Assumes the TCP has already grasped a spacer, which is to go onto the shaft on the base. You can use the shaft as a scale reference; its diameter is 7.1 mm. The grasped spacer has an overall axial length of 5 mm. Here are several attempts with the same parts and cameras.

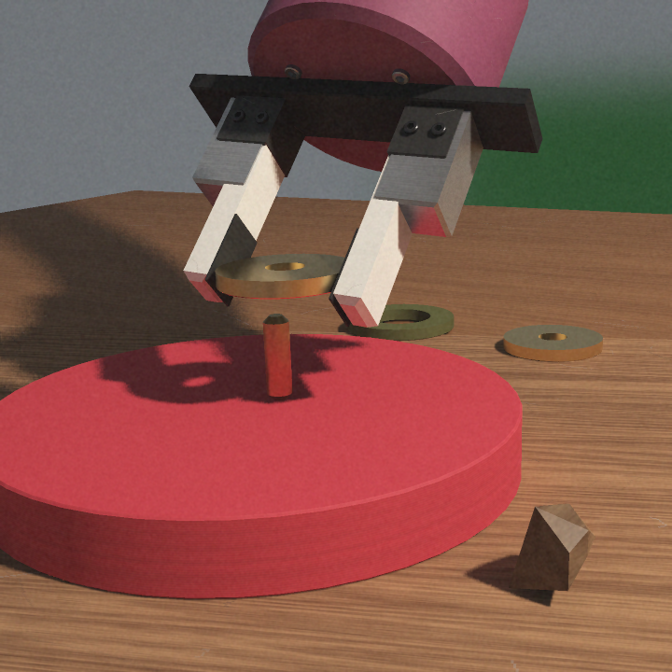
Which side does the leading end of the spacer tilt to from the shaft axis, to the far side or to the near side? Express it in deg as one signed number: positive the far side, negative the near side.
0.1
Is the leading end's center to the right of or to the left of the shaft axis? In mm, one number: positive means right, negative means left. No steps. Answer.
3.3
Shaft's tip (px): (275, 315)
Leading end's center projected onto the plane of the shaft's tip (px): (287, 315)

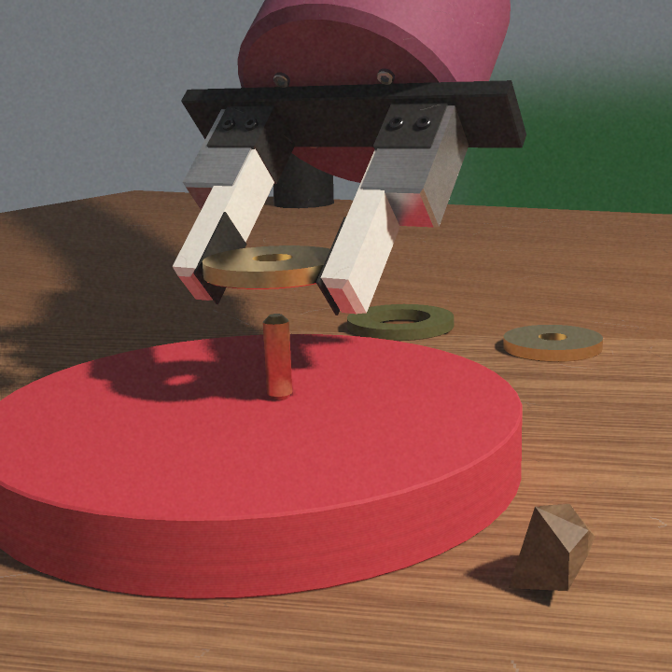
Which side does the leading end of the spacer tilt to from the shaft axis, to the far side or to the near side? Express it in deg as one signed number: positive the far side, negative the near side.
0.0
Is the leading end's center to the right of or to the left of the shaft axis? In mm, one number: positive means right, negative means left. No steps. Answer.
0.0
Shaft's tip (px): (275, 315)
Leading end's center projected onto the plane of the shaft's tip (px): (275, 315)
